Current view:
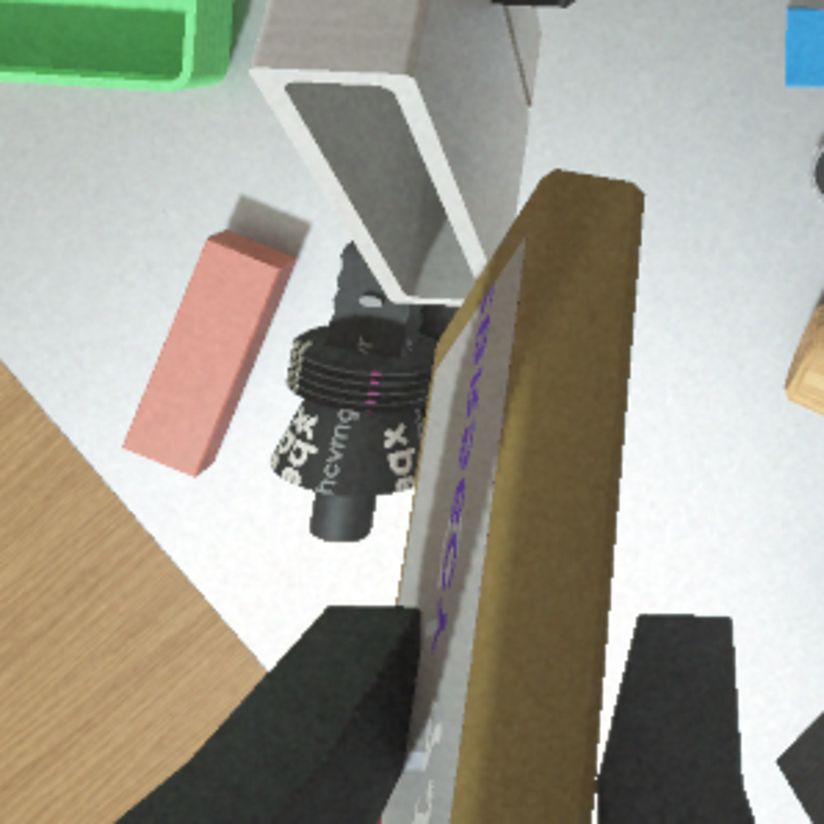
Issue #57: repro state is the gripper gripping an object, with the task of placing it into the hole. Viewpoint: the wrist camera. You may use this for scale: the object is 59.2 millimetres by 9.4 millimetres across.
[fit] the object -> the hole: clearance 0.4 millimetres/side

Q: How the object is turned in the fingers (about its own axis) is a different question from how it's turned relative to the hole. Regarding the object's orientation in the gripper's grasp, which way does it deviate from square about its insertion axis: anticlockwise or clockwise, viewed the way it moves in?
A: Clockwise

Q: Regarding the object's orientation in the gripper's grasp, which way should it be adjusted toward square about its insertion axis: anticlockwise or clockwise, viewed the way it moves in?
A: Anticlockwise

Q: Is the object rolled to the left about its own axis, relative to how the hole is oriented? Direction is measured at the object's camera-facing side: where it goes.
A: No

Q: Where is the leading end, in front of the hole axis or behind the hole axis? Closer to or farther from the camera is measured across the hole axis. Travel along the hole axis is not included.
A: In front

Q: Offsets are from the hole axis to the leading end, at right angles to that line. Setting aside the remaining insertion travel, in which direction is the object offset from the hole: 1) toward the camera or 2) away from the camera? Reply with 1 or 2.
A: 1

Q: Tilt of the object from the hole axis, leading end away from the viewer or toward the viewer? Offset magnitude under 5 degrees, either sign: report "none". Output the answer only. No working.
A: none
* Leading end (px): [525, 272]
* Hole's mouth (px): [400, 210]
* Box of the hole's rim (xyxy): [279, 80, 484, 300]
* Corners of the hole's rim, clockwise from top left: [279, 80], [391, 85], [484, 300], [405, 297]
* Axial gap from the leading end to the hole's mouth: 7.4 mm
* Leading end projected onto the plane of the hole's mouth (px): [534, 206]
